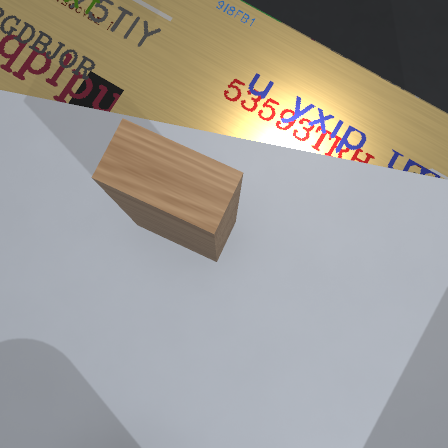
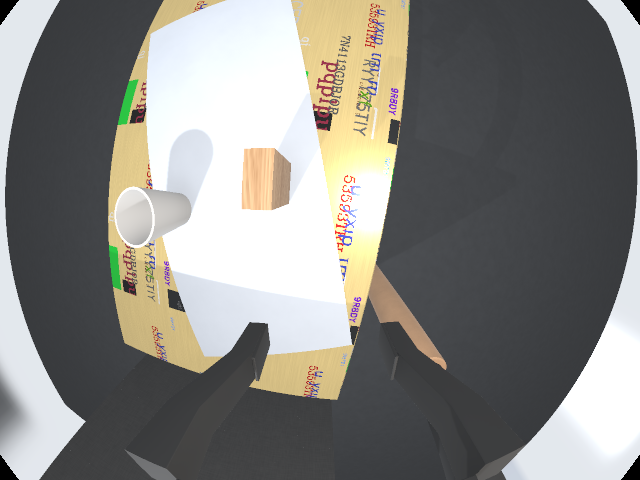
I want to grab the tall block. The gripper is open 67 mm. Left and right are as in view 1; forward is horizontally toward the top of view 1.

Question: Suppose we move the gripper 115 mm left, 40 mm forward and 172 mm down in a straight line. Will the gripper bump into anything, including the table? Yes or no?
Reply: Yes
